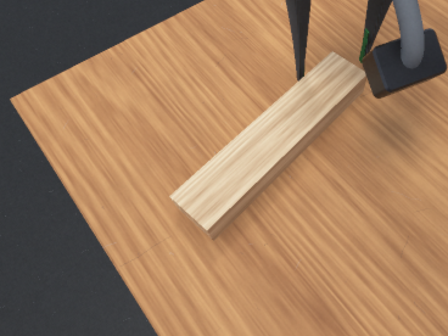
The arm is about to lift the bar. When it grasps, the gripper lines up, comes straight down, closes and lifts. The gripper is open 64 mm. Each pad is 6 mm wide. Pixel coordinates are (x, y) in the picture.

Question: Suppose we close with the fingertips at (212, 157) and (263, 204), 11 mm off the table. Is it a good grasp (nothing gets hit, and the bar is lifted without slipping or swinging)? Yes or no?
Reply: Yes
